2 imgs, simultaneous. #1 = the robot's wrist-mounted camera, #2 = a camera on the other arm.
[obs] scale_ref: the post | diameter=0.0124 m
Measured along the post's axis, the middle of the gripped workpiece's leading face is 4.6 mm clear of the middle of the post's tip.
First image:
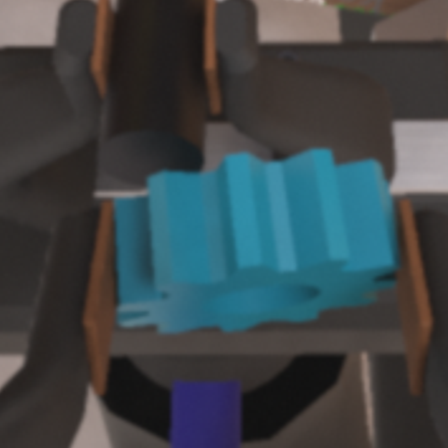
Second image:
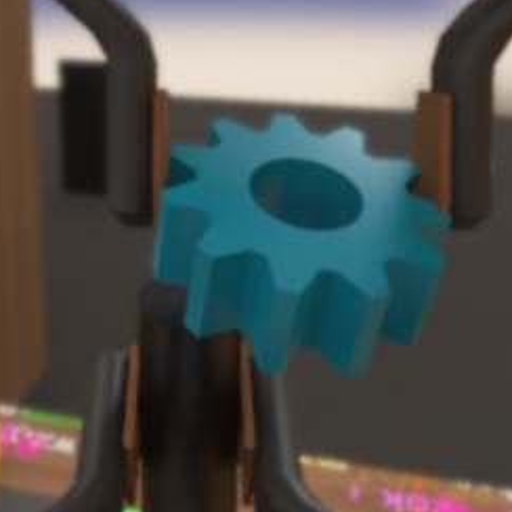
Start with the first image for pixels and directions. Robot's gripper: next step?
Swing the gripped workpiece's back end 8 deg left and 12 deg towards the camera, pivoting on its leading end. Shift the gripped workpiece 11 mm left. Then guide it straight on.
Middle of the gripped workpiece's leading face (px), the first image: (249, 199)
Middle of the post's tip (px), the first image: (151, 160)
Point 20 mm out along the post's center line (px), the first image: (137, 339)
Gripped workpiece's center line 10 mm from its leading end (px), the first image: (261, 293)
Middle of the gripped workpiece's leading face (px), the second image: (288, 266)
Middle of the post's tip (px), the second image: (189, 298)
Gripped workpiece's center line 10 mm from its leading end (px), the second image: (304, 197)
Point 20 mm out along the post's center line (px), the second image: (190, 138)
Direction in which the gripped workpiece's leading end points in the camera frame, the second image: [-0.12, 0.87, 0.48]
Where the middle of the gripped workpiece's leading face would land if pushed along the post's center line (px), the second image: (286, 302)
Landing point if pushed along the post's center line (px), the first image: (249, 162)
